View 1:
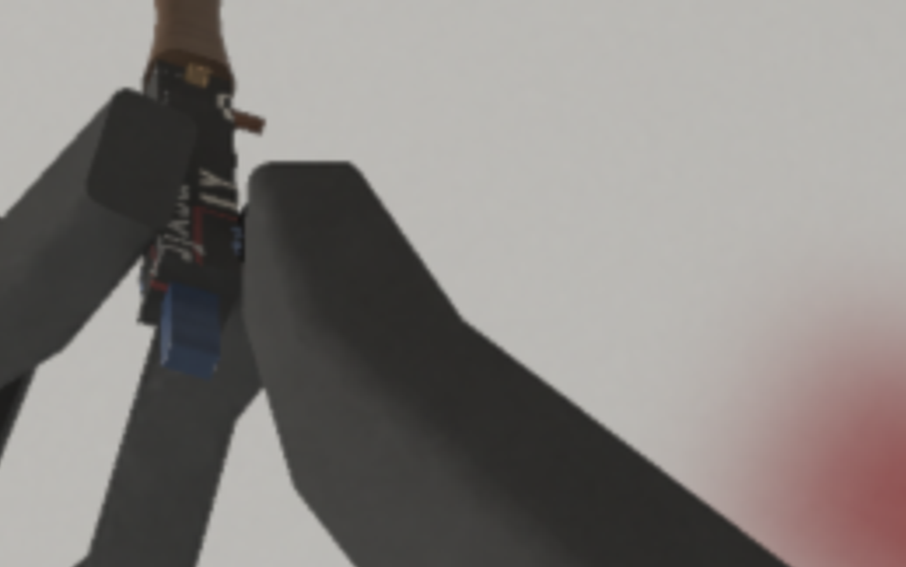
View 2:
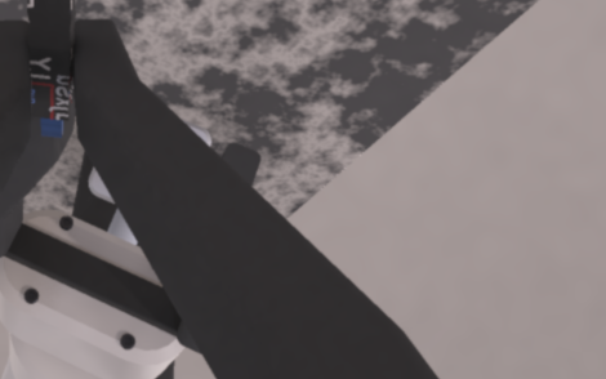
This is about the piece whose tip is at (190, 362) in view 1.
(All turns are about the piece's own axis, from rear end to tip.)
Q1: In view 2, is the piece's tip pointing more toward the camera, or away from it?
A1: away
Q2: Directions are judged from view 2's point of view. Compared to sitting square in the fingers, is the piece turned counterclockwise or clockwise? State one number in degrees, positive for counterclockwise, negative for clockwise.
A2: -9
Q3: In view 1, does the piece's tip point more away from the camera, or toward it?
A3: toward
